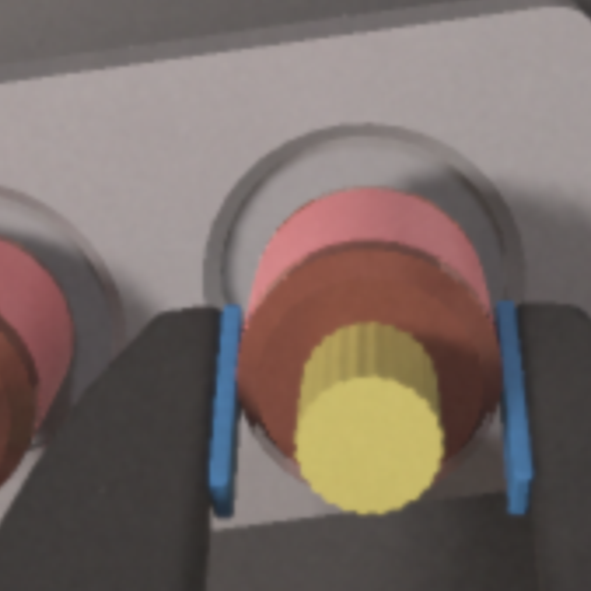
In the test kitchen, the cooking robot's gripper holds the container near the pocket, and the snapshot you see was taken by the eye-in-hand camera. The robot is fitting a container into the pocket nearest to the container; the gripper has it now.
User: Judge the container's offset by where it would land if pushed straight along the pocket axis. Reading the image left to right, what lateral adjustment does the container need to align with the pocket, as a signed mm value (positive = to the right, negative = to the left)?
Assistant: -1 mm
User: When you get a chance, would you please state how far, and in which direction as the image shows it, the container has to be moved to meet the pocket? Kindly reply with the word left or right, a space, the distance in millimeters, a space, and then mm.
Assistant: left 1 mm
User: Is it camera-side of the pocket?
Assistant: Yes.
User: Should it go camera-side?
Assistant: No.
